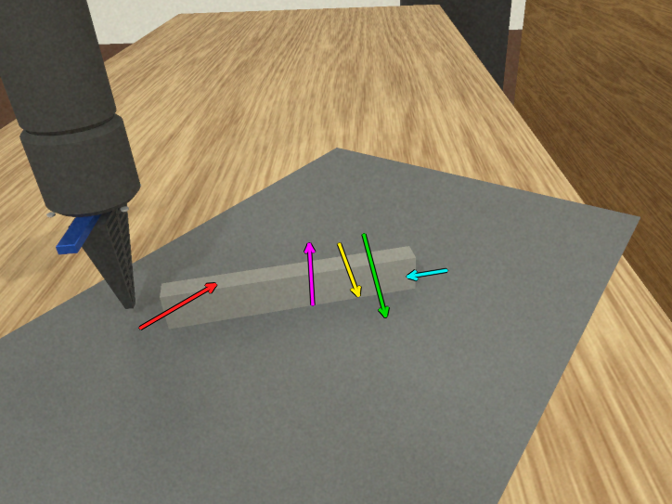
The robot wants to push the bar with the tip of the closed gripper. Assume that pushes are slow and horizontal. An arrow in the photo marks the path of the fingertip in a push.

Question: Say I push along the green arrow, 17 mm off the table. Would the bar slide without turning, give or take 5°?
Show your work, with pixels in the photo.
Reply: The push goes from (363, 234) to (385, 315).
In the photo, it goes mostly down.
The center of mass is at (293, 286).
The push's line passes right of the center of mass.
Pushing down, right of the center of mass, turns it clockwise.
Answer: No.
